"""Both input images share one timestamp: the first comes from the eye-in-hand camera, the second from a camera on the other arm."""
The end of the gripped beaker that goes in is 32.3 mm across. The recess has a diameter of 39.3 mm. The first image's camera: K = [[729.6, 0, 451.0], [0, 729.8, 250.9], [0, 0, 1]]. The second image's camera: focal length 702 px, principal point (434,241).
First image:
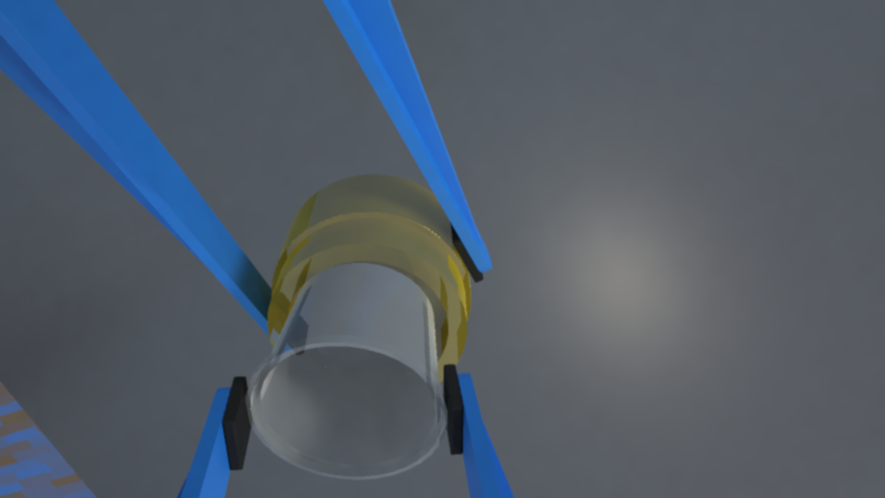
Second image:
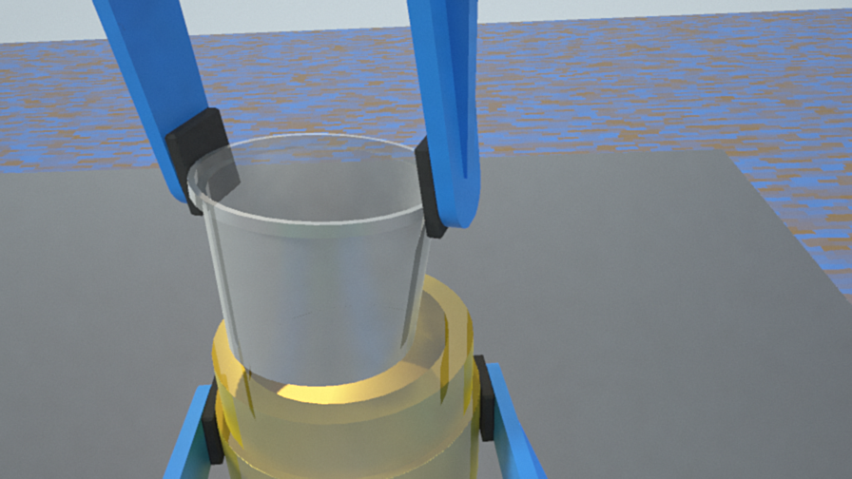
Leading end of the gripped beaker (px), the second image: (323,329)
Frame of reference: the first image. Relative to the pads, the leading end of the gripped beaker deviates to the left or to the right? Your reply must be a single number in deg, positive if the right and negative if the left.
7
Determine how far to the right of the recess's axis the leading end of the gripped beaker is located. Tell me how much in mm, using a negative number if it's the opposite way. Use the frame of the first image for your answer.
-1.1
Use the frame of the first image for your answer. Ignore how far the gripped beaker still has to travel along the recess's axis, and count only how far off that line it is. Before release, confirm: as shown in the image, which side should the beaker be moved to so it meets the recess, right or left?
Right
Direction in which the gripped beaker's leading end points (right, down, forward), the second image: [-0.06, 0.90, 0.44]
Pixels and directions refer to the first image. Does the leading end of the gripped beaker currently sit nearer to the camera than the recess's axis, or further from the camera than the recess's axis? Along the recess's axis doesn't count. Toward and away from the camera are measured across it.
Nearer
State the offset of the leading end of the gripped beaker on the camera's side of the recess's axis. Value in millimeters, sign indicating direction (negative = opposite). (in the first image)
7.3
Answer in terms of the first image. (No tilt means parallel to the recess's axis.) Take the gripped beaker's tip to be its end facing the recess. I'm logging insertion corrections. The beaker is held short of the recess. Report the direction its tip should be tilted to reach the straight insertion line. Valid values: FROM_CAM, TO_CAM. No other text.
FROM_CAM
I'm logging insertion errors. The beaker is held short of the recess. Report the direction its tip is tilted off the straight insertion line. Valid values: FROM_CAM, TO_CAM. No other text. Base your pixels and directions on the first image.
TO_CAM
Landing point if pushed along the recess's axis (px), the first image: (366,305)
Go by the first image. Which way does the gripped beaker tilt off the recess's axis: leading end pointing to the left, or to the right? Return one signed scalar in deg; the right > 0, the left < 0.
1
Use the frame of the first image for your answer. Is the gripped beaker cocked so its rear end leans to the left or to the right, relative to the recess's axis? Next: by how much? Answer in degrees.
1° left
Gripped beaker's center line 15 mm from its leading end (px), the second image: (322,254)
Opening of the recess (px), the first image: (367,330)
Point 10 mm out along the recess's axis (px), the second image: (340,286)
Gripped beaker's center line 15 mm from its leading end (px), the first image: (356,364)
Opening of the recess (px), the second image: (344,330)
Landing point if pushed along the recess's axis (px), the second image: (326,354)
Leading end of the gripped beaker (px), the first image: (364,318)
